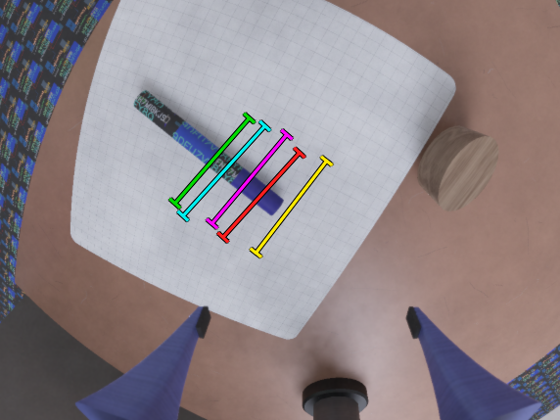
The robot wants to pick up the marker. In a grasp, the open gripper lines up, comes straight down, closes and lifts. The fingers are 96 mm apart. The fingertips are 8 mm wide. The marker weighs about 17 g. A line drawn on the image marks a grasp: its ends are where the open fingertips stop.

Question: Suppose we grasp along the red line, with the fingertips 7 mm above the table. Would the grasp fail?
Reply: No.
